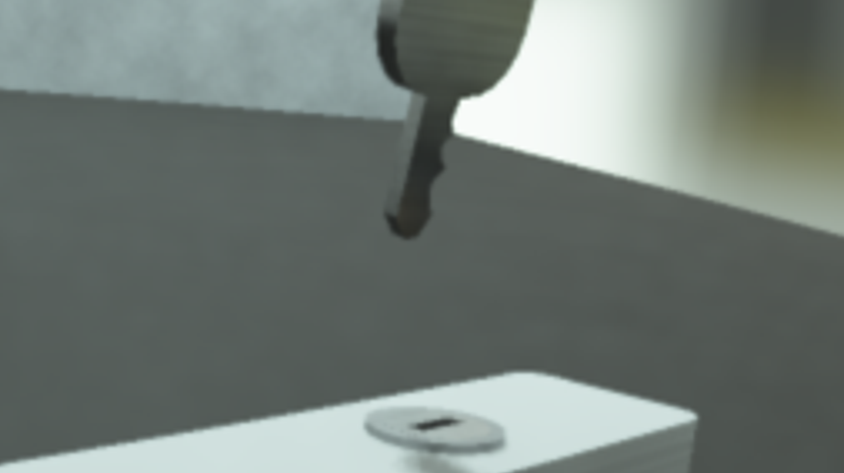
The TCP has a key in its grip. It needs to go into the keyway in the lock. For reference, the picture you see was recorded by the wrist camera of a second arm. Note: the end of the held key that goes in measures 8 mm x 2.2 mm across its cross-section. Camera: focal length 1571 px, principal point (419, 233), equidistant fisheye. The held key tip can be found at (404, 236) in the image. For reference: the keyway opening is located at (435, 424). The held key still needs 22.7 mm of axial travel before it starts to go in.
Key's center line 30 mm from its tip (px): (460, 5)
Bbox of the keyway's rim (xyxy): [405, 417, 464, 431]
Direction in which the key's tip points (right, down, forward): [-0.23, 0.95, 0.22]
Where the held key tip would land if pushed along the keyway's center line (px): (385, 410)
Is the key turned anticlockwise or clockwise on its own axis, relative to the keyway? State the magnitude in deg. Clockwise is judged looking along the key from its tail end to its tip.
0°
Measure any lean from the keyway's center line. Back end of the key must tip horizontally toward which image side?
Left
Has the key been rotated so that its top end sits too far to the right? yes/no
yes
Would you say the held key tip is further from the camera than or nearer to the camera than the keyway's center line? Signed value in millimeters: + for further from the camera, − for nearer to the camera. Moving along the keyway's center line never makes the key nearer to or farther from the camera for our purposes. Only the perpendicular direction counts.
4.7
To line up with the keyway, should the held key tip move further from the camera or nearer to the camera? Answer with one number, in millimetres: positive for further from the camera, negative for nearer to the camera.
-4.7
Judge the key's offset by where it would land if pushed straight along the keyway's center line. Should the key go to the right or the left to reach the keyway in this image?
The right
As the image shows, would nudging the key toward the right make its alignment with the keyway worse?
No
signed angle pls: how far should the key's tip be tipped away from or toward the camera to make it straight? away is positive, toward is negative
-5°
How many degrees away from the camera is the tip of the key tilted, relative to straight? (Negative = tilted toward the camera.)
5°
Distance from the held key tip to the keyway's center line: 8.1 mm
